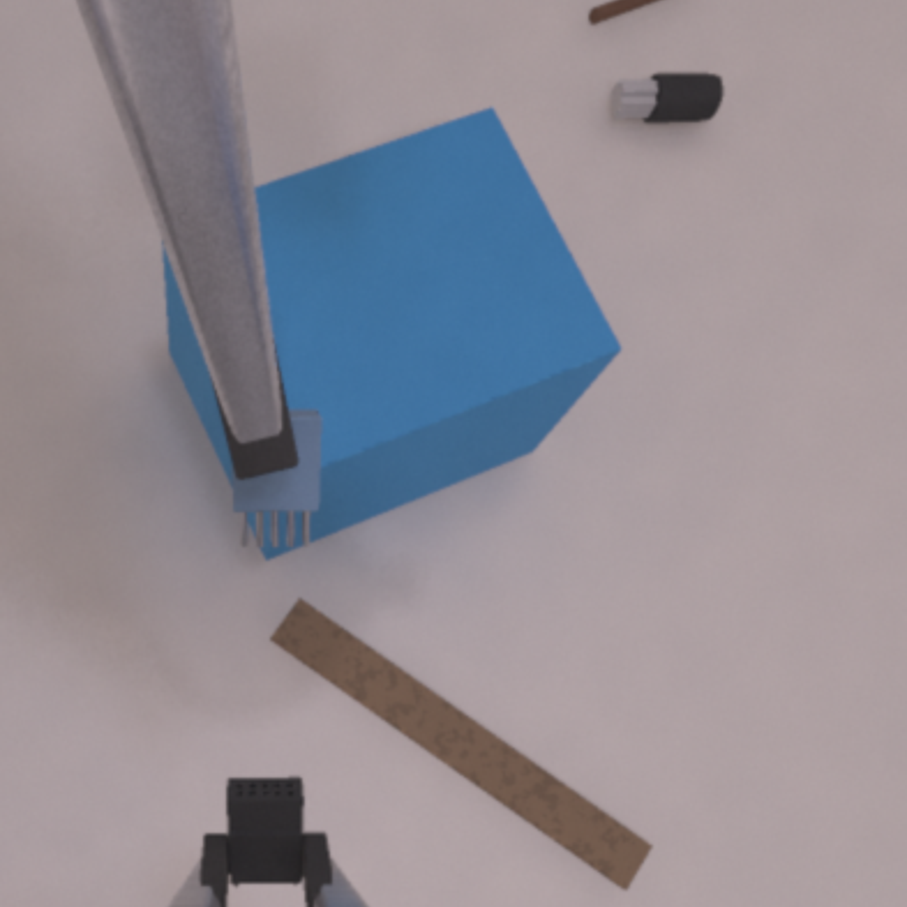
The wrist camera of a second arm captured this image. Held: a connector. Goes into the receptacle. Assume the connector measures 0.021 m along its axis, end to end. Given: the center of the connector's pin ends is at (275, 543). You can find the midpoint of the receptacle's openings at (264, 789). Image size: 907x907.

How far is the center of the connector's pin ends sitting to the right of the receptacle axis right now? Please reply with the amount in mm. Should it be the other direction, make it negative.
2
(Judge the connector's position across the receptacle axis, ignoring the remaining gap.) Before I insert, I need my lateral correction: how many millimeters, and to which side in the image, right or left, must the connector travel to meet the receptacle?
2 mm, left
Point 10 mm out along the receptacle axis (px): (264, 748)
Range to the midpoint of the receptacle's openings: 15.9 cm
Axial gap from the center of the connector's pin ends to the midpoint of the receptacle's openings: 51 mm
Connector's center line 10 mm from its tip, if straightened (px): (275, 483)
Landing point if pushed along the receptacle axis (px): (274, 788)
